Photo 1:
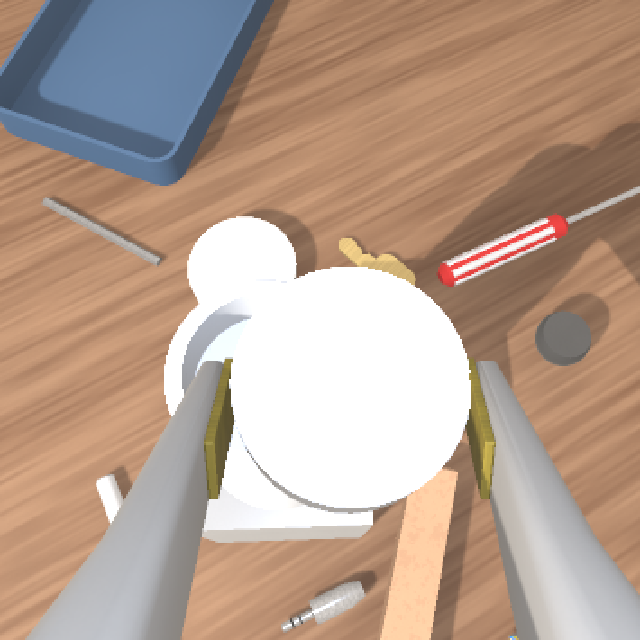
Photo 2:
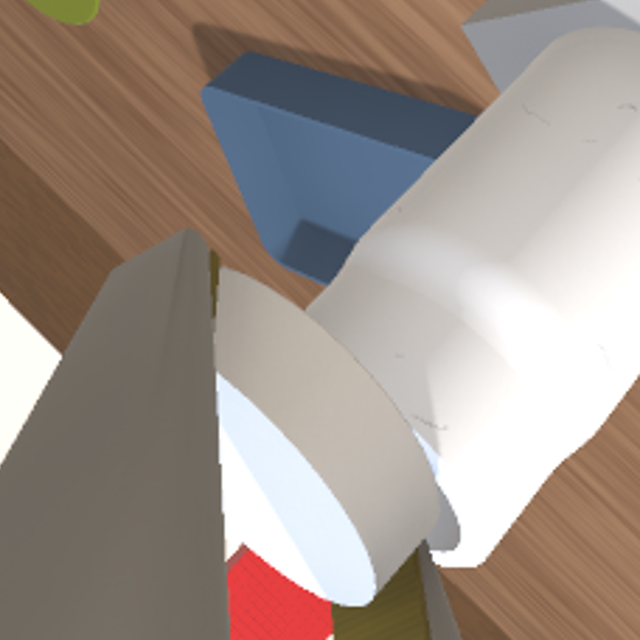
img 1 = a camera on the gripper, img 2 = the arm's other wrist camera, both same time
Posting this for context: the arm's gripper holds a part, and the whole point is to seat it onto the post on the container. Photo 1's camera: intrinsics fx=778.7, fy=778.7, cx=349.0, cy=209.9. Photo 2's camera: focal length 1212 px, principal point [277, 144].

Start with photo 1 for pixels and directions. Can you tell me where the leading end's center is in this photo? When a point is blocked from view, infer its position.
[347, 393]

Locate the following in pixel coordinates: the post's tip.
[262, 369]

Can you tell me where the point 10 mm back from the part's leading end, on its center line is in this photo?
[350, 384]

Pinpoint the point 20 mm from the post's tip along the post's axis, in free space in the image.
[255, 347]

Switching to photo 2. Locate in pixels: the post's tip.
[361, 464]

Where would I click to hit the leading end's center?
[299, 400]

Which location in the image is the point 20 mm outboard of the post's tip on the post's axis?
[279, 559]

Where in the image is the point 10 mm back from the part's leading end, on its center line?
[253, 447]

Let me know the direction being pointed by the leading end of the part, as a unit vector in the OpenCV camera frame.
[0.67, -0.58, 0.47]

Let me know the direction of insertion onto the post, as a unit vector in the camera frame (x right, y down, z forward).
[0.65, -0.60, 0.46]

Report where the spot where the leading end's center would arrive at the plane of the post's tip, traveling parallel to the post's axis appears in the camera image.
[322, 376]

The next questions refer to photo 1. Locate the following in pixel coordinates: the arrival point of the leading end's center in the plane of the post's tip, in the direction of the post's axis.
[346, 398]

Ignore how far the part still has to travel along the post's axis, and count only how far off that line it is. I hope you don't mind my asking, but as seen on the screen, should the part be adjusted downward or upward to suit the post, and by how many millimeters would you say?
Upward, 6.7 mm

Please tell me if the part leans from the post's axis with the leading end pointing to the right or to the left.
Left

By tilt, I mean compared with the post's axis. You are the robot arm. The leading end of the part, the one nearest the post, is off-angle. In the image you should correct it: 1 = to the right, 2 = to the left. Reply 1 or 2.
1

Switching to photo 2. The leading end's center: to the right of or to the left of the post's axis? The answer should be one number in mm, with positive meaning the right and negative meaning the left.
-13.3

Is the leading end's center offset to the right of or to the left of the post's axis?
Left
